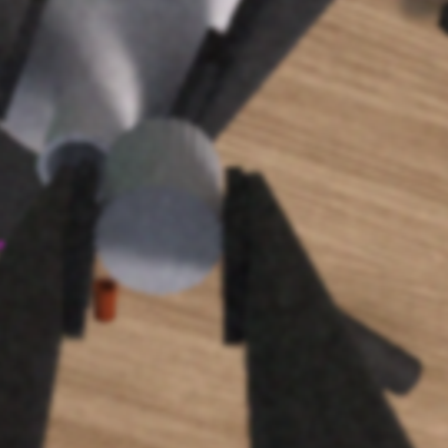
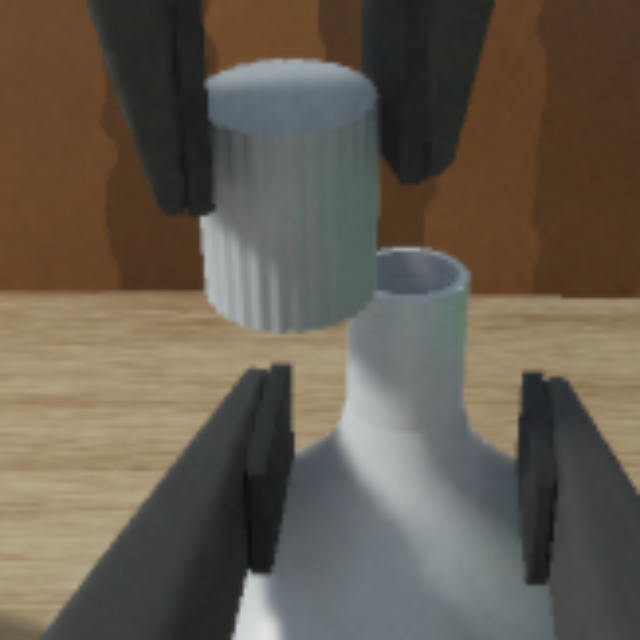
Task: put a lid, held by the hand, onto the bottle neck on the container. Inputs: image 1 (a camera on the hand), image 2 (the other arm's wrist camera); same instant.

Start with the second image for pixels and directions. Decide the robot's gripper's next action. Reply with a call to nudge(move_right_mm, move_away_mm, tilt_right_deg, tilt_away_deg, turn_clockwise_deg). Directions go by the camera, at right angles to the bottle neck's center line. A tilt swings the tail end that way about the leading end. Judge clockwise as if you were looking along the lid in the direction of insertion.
nudge(11.1, 4.7, 0, 7, 0)
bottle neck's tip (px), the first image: (79, 169)
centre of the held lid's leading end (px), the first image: (163, 169)
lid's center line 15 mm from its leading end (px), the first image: (159, 223)
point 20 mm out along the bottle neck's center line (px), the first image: (59, 256)
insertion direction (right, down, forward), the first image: [0.08, -0.59, 0.80]
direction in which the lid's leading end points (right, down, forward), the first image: [0.04, -0.50, 0.86]
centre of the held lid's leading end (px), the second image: (291, 284)
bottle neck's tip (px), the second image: (408, 272)
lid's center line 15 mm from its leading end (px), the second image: (286, 141)
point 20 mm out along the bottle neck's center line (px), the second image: (412, 74)
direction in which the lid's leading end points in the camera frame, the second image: [0.00, 0.78, 0.63]
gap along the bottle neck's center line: 1.0 mm
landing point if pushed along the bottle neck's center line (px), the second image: (292, 294)
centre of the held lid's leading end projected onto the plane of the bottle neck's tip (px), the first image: (163, 165)

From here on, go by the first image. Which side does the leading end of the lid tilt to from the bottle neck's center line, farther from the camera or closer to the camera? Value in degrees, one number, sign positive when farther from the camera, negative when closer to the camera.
6
